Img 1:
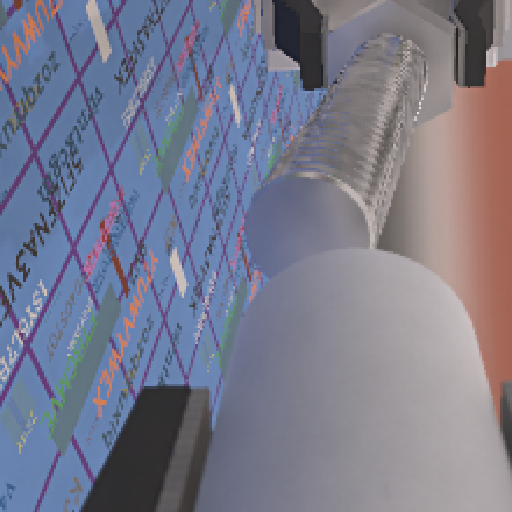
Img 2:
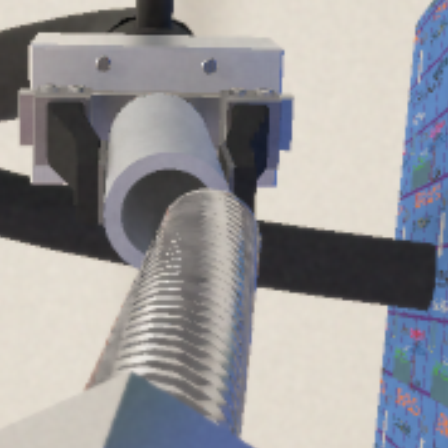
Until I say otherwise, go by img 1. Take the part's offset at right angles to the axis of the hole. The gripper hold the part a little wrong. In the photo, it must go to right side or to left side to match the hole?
Right side
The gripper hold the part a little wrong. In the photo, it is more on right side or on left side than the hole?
Left side
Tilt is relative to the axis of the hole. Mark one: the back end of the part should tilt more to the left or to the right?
left
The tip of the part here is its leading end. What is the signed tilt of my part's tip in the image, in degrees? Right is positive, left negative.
-9°
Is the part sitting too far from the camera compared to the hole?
No
